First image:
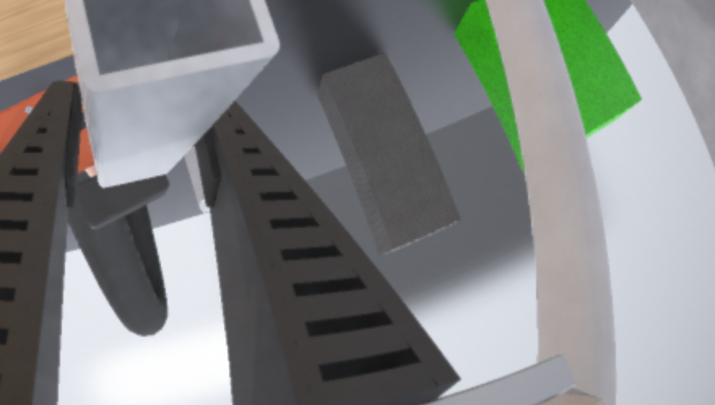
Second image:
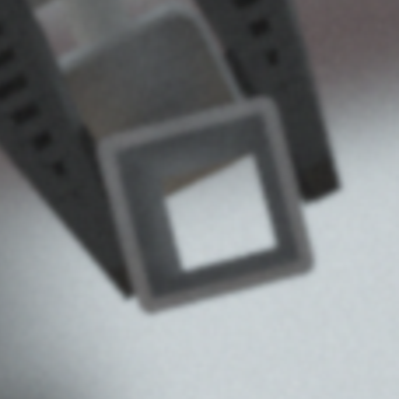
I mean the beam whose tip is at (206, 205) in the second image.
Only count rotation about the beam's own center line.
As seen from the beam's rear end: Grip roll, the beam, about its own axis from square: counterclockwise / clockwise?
Counterclockwise
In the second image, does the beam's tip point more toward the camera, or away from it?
Toward
